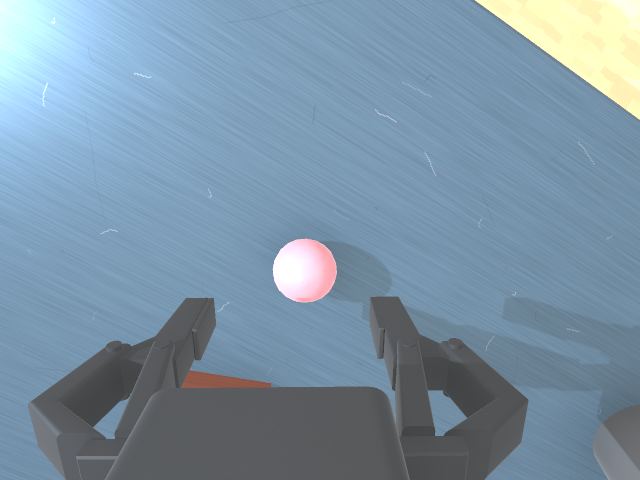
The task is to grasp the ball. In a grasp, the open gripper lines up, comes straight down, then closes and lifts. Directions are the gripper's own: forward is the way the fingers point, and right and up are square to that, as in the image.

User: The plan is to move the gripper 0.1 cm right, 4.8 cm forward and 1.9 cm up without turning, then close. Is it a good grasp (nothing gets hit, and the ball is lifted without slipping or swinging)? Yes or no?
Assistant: No
